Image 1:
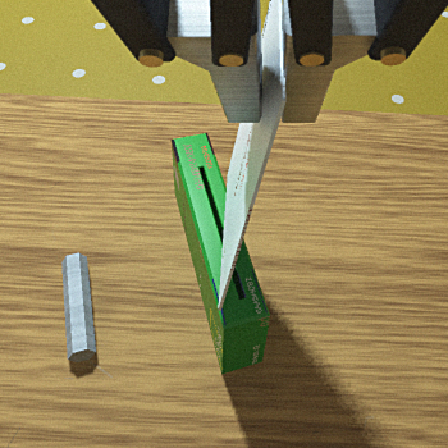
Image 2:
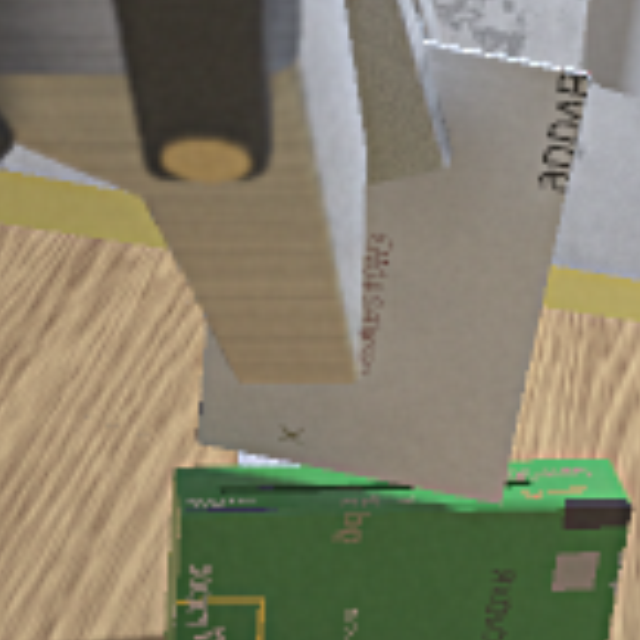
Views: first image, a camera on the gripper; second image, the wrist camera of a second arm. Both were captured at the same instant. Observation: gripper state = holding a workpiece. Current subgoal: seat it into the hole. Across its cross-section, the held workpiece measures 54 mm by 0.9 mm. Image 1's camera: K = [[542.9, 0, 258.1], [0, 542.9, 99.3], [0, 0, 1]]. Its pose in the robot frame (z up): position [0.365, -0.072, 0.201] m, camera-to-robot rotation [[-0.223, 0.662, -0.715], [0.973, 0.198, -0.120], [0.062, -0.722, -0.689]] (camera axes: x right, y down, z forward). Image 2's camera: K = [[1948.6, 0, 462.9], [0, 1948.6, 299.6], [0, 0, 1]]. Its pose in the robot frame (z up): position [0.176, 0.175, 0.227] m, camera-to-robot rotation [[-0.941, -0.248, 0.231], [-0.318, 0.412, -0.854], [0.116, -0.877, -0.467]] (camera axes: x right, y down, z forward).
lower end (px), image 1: (224, 235)
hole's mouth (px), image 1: (219, 226)
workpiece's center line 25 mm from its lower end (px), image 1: (237, 188)
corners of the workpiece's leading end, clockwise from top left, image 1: (227, 177), (229, 177), (221, 306), (218, 306)
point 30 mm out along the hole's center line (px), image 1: (221, 171)
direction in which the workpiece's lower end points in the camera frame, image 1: [-0.20, 0.74, 0.65]
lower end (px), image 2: (348, 473)
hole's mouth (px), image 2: (378, 485)
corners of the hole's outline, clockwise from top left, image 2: (224, 486), (525, 479), (527, 485), (225, 492)
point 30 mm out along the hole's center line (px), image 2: (395, 337)
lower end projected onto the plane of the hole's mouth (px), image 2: (347, 486)
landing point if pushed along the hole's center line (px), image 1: (224, 239)
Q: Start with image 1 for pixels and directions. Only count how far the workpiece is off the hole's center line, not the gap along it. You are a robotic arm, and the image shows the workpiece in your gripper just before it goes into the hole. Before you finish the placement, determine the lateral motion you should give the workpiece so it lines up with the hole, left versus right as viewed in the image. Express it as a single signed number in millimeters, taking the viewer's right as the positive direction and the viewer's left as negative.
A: -1.7 mm
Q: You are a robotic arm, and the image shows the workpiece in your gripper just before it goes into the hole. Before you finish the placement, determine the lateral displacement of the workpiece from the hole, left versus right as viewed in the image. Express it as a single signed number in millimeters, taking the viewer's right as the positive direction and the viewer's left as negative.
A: +1.7 mm
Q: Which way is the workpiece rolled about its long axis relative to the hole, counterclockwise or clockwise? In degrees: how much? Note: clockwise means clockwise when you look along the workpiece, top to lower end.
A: clockwise, 19 deg
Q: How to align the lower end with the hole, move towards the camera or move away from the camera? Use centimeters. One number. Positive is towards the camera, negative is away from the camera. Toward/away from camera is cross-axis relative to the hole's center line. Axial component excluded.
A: -0.54
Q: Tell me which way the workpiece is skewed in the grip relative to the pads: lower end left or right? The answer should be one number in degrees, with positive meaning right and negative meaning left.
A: -12
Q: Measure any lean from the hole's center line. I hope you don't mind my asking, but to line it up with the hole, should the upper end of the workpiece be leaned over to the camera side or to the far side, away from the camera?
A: Camera side
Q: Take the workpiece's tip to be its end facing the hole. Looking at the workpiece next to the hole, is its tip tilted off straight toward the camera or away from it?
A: Its tip is tilted off toward the camera.
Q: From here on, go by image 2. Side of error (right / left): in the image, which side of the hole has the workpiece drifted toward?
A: Left
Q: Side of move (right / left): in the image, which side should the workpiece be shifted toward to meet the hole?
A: Right
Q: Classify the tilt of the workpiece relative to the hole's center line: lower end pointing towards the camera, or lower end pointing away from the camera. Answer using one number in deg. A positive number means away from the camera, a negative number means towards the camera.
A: 8
